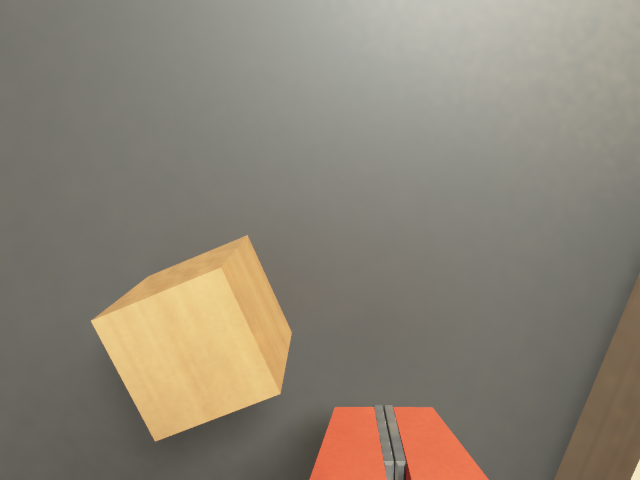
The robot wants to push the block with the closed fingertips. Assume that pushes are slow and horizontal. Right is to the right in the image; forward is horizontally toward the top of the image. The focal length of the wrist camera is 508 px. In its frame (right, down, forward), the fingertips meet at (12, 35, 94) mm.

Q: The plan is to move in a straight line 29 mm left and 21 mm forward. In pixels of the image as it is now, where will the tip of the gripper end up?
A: (222, 317)

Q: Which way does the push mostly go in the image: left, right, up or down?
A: left

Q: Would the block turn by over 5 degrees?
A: Yes.

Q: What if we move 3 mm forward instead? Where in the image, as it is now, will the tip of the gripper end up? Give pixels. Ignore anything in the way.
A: (382, 413)
